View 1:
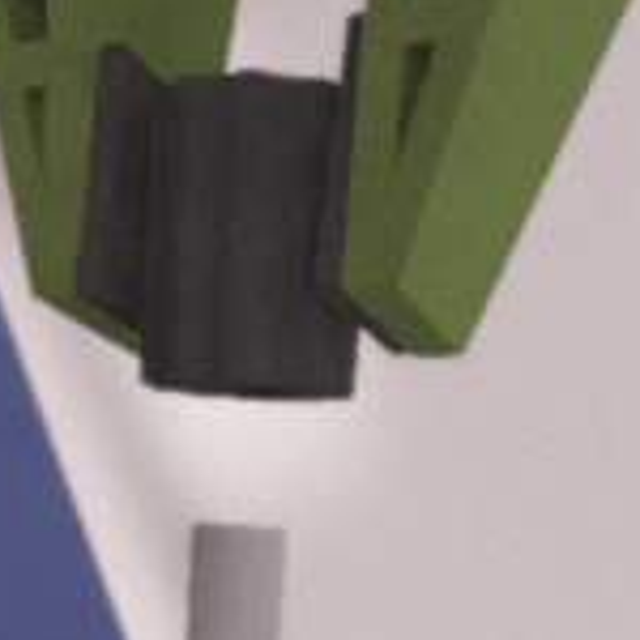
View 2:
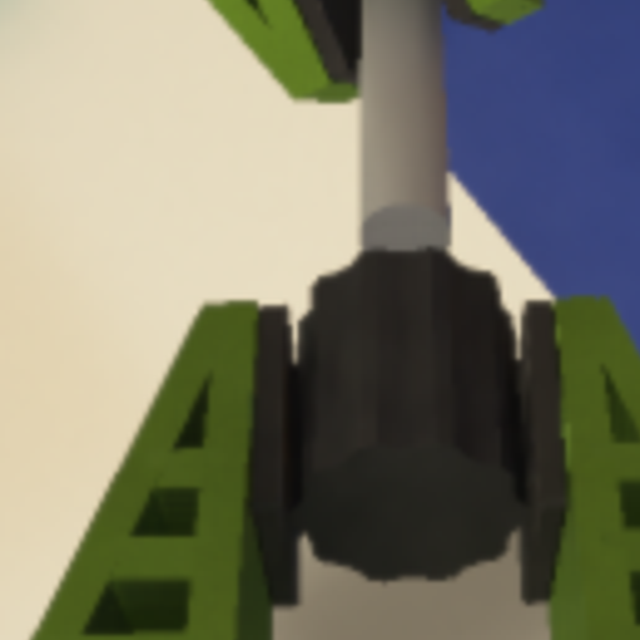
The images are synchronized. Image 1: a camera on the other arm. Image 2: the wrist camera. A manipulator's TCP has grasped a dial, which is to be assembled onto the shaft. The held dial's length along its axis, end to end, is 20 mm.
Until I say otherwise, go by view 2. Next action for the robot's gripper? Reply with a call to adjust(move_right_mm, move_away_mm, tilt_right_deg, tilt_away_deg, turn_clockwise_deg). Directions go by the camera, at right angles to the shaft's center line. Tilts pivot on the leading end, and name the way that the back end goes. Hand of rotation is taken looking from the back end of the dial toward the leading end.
adjust(0.0, 0.0, 0, 0, 0)
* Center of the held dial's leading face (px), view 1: (247, 391)
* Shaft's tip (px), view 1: (239, 524)
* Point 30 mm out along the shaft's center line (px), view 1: (263, 124)
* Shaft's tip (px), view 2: (405, 238)
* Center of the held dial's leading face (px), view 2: (406, 323)
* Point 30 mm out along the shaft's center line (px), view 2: (409, 506)
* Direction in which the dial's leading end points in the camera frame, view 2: [-0.02, -0.79, 0.62]
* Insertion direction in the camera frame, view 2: [-0.02, -0.79, 0.62]
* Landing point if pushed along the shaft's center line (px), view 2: (405, 238)
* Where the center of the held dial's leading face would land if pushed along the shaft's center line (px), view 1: (239, 524)
